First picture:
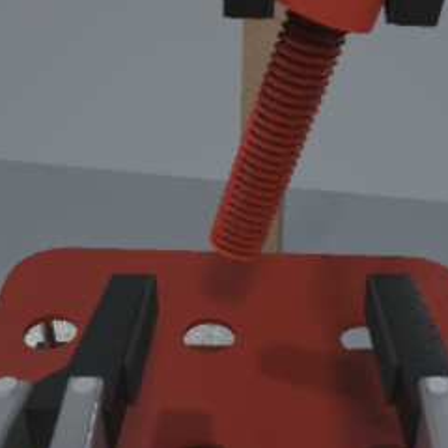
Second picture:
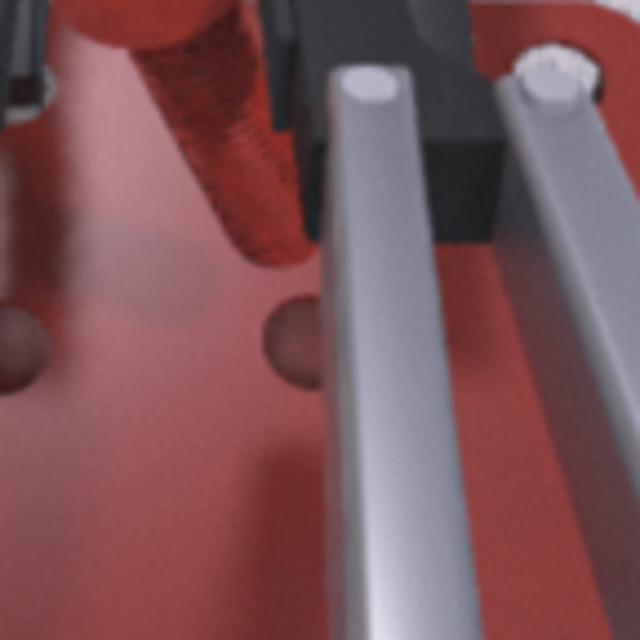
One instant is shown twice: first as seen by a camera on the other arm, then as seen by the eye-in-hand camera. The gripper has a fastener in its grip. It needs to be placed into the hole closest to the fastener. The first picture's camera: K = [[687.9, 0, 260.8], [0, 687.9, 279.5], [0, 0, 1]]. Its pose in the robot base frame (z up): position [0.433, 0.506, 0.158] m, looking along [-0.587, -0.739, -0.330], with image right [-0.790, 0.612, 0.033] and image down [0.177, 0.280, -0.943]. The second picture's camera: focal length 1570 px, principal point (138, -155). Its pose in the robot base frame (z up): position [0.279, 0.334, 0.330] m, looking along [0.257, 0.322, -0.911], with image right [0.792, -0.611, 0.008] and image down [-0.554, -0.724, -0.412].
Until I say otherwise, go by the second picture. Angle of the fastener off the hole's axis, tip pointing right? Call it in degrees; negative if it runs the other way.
16

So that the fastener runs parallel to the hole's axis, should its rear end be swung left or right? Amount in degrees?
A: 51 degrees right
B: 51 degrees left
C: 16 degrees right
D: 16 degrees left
C

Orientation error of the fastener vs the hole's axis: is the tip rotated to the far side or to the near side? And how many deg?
6 degrees to the far side

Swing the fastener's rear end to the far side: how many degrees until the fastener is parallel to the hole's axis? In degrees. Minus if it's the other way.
6

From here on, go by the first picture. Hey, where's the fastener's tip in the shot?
(234, 245)

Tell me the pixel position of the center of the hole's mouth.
(209, 335)

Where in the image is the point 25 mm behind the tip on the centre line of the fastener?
(262, 169)

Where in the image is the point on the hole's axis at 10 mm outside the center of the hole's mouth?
(208, 310)

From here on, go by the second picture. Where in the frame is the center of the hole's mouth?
(312, 341)

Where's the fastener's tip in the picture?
(280, 220)

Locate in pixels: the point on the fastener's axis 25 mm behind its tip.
(239, 136)

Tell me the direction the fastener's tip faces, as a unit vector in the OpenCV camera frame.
[0.28, 0.62, 0.73]

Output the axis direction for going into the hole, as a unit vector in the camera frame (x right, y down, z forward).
[0.00, 0.67, 0.74]

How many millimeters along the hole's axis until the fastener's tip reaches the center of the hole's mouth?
35.9 mm

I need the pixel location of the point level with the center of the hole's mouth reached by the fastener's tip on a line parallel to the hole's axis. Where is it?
(265, 331)

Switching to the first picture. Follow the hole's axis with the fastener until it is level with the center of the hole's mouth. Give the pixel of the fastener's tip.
(232, 339)
